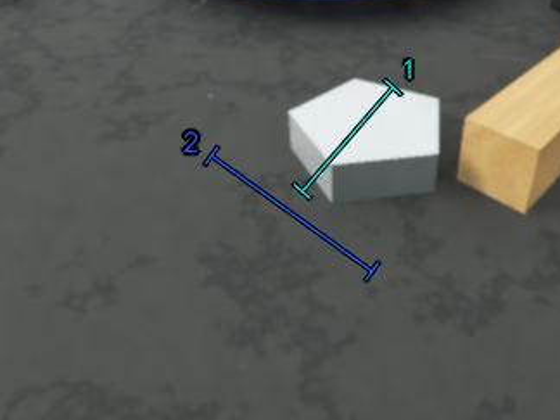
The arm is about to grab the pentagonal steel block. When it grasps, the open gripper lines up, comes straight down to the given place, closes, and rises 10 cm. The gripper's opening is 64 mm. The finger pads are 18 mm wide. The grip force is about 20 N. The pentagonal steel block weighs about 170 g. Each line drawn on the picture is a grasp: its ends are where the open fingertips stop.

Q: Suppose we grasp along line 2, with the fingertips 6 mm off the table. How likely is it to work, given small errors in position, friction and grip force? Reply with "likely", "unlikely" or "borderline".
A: unlikely
